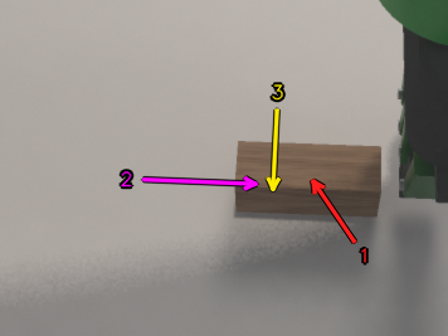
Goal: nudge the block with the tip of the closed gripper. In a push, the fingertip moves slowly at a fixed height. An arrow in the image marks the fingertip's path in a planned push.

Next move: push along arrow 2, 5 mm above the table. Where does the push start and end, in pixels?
From [143, 179] to [255, 183]

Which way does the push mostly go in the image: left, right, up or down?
right

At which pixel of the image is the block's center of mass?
[307, 179]

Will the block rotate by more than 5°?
No.
